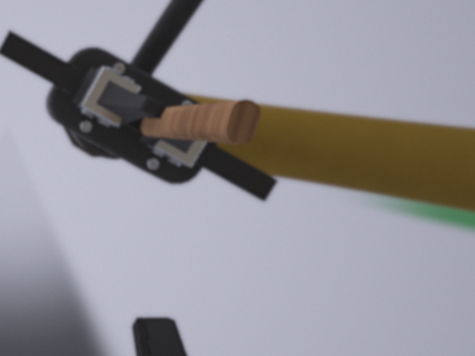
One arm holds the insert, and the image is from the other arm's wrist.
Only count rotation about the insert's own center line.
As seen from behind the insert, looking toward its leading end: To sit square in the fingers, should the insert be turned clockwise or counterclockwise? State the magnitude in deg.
Counterclockwise, 14°
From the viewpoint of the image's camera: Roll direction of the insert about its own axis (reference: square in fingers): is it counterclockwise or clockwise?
Counterclockwise
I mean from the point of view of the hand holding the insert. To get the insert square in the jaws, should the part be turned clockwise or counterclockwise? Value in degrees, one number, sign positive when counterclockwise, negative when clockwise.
14
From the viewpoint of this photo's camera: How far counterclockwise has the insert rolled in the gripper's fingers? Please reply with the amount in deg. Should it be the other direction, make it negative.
14
